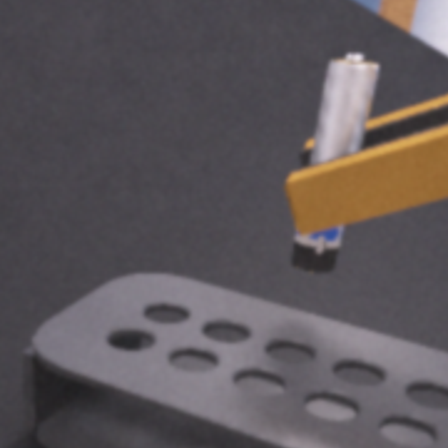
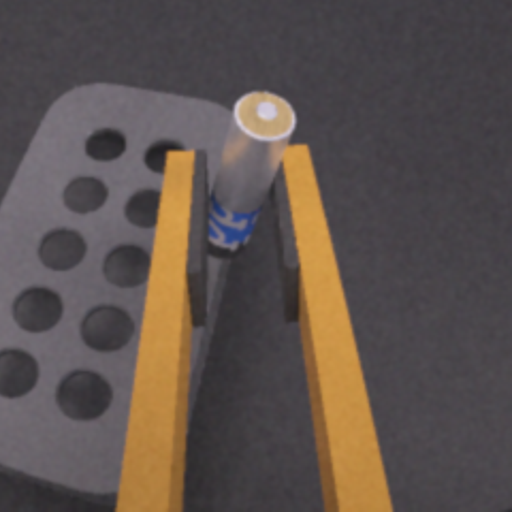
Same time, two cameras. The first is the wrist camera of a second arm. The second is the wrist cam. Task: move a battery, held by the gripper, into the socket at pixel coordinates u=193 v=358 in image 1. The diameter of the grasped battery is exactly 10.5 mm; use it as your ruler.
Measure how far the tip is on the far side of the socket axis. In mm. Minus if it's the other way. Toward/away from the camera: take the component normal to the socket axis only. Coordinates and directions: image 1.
31.1
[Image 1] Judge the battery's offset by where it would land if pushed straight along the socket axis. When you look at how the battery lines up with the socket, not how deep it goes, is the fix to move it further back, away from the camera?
No
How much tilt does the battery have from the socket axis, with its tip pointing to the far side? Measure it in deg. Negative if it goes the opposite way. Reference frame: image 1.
-9
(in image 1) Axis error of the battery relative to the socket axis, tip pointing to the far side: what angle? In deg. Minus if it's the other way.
-9
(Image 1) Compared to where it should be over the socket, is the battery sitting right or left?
right
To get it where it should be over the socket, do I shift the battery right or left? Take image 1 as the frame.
left
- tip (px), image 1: (311, 267)
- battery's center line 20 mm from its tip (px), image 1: (330, 180)
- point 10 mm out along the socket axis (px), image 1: (197, 318)
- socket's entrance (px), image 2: (84, 193)
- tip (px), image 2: (222, 239)
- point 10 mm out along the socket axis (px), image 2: (78, 170)
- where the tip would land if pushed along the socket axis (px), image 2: (221, 262)
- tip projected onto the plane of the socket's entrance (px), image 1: (303, 310)
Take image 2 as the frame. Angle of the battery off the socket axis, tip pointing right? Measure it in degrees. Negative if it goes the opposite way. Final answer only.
-9
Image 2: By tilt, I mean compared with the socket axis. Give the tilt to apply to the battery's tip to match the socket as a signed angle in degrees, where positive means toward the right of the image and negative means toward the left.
+9°
